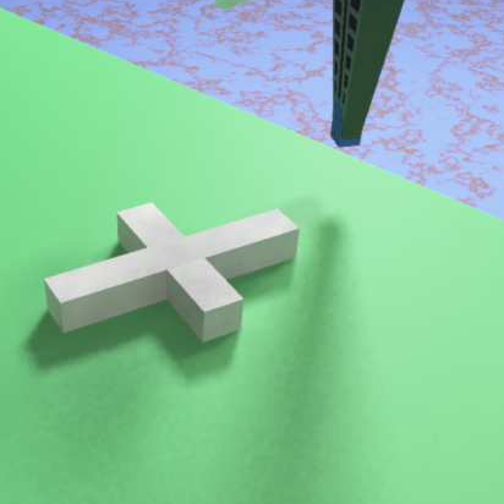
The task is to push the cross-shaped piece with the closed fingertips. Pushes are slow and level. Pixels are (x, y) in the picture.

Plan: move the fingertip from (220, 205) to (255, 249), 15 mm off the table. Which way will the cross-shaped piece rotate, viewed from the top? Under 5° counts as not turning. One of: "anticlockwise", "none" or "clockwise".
clockwise
